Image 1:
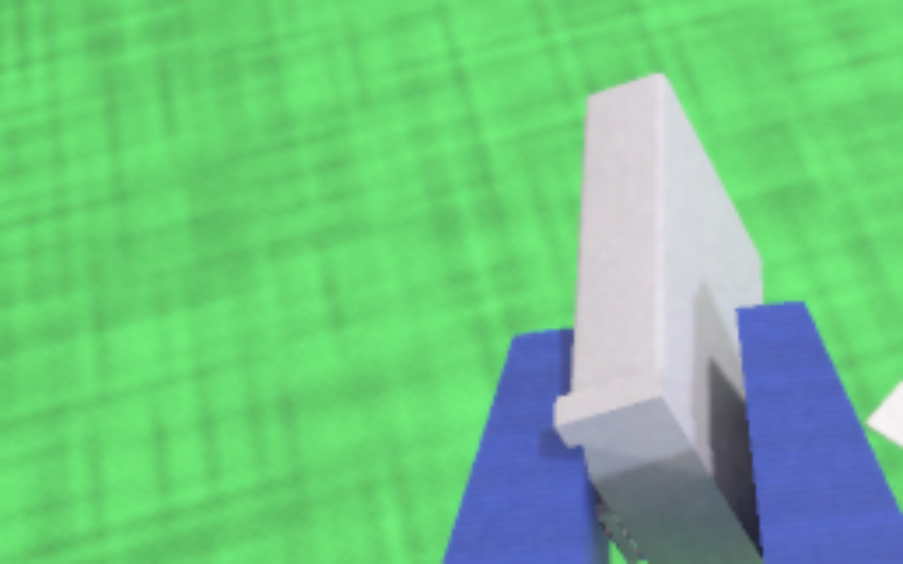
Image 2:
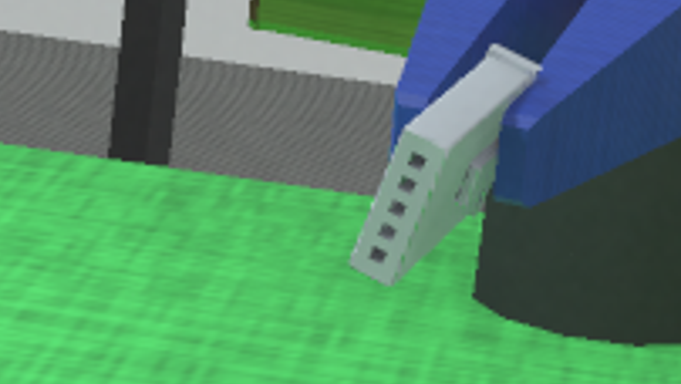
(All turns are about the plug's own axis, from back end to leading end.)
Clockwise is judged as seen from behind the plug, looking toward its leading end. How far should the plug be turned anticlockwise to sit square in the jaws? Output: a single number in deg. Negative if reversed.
-16
